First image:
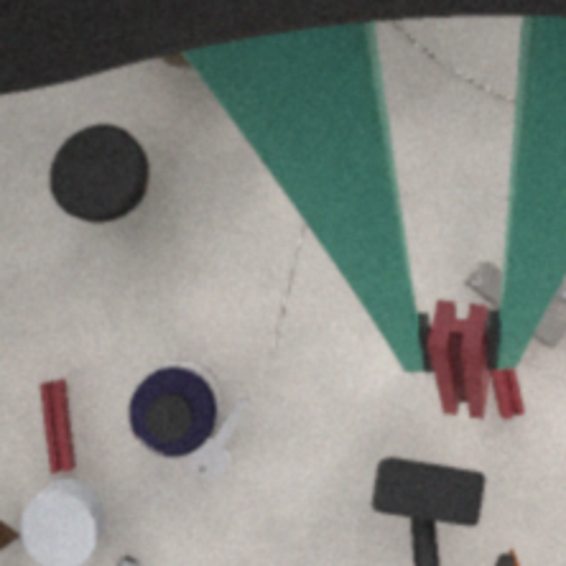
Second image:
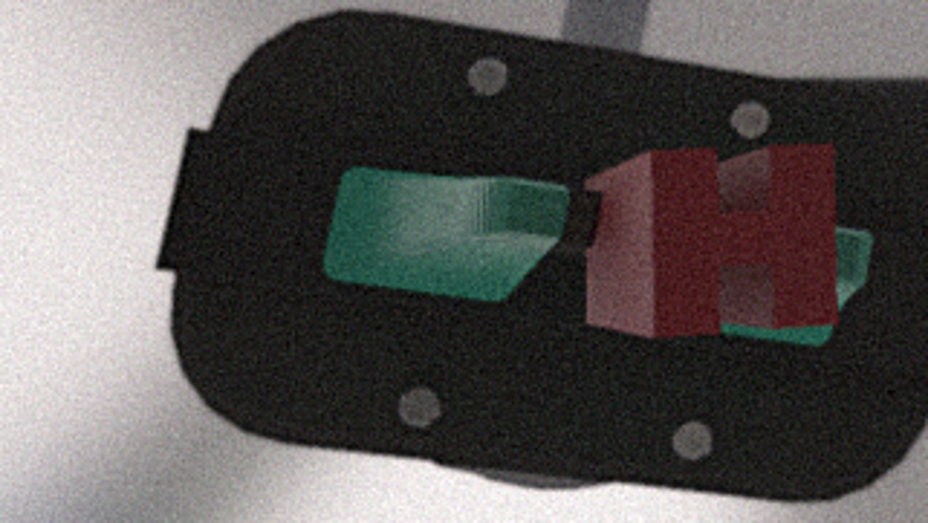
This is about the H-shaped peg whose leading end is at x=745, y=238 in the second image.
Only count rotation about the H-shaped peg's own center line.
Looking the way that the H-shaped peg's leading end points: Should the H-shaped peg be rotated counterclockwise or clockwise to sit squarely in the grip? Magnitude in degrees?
11.6 degrees counterclockwise
